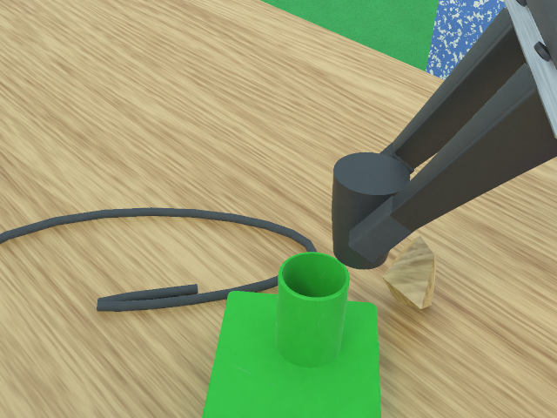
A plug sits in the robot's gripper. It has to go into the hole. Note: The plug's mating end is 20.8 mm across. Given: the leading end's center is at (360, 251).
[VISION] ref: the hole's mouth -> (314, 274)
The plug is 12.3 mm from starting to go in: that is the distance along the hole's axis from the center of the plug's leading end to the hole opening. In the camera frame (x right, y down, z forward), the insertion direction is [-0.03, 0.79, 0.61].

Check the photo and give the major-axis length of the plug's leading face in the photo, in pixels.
55
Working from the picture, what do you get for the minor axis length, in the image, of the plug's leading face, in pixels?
35
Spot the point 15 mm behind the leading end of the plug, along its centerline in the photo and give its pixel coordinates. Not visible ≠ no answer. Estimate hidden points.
(365, 213)
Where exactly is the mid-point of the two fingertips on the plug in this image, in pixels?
(362, 217)
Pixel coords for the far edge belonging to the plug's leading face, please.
(361, 234)
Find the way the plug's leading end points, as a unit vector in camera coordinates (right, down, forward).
[-0.03, 0.79, 0.61]
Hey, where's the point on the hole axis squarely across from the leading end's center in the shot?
(316, 246)
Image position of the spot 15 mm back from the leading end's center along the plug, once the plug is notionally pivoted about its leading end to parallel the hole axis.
(365, 213)
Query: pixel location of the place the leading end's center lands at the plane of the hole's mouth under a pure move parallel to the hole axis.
(356, 279)
